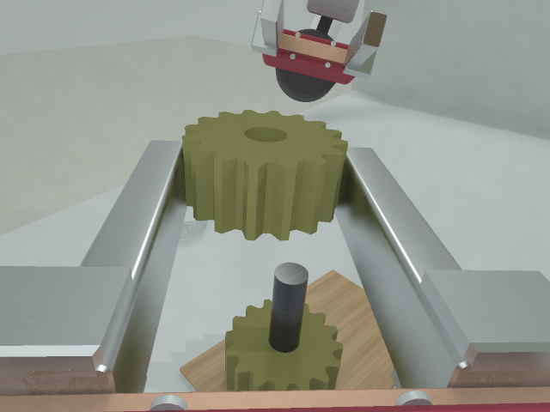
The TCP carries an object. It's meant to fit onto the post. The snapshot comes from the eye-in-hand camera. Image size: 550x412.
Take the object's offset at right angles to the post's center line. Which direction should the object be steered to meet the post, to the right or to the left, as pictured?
It should be steered to the right.
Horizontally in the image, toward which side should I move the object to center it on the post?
The right.
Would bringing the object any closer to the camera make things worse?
Yes
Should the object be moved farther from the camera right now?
Yes
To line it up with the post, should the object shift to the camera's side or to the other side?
the other side
